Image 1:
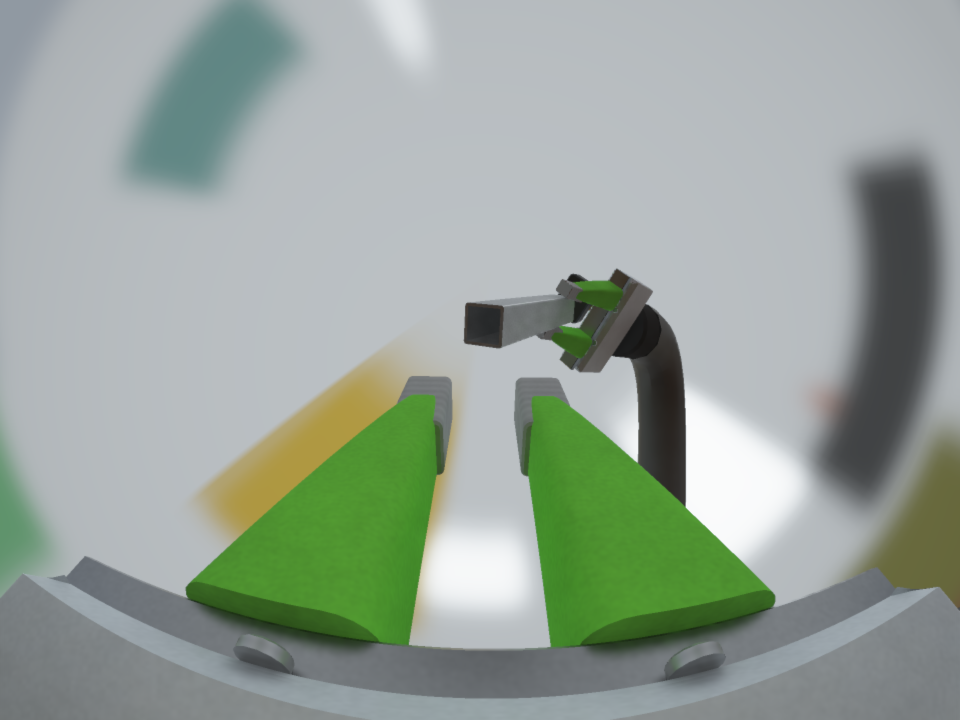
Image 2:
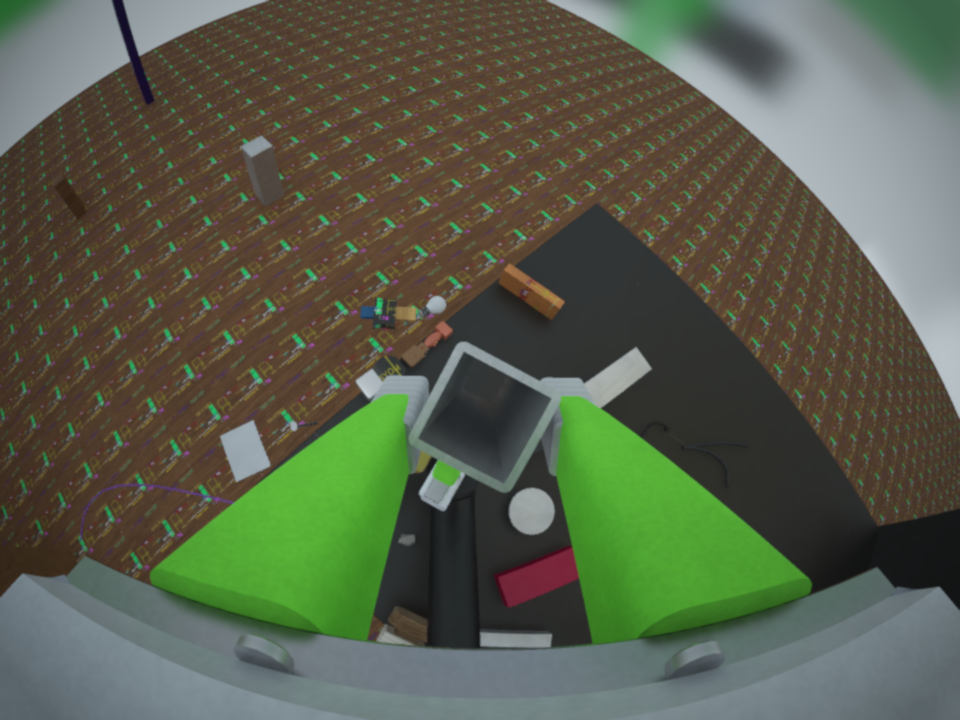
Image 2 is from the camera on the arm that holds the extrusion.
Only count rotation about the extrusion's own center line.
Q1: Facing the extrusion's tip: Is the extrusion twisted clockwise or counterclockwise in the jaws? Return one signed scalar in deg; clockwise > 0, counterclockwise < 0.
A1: -27
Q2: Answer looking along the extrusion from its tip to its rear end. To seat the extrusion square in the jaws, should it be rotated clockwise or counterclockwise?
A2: clockwise
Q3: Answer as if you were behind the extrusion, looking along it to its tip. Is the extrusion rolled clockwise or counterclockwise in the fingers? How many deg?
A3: 27° clockwise
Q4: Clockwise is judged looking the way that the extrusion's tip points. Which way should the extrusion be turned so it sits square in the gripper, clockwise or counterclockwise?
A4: counterclockwise
